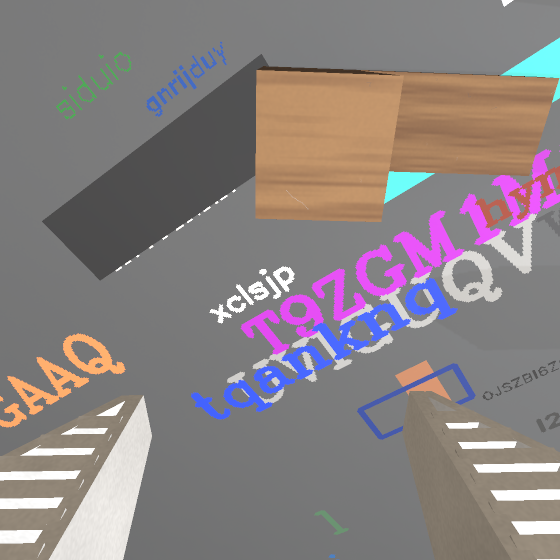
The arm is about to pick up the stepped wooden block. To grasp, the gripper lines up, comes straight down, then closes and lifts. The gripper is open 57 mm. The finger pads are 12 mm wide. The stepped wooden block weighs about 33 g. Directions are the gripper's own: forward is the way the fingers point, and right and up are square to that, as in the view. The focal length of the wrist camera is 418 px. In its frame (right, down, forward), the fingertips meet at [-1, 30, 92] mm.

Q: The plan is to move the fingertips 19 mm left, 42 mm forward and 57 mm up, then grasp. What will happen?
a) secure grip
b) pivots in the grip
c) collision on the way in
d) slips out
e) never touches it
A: c

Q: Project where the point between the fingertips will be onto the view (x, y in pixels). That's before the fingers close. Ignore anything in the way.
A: [196, 115]

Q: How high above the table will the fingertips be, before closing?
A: 27 mm
